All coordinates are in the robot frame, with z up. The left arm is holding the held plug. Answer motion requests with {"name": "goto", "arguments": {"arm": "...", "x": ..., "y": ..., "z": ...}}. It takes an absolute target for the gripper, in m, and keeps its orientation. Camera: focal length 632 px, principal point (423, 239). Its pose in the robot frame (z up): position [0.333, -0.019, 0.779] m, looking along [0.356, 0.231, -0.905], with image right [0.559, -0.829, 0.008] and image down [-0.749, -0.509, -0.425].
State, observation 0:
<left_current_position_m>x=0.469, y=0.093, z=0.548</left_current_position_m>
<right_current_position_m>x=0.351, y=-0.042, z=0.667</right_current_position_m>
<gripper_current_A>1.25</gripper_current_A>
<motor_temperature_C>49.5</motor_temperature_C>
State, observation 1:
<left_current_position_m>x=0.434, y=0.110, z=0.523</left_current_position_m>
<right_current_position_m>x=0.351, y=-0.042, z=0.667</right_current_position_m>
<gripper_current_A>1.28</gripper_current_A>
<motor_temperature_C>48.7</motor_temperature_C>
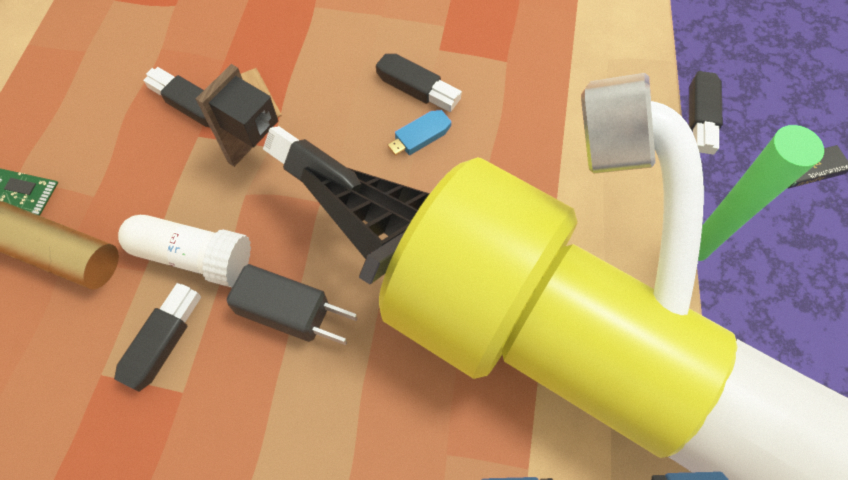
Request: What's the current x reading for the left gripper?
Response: 0.434 m

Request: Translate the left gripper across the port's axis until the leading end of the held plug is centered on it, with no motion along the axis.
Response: {"name": "goto", "arguments": {"arm": "left", "x": 0.438, "y": 0.110, "z": 0.523}}

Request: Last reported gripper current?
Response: 1.28 A
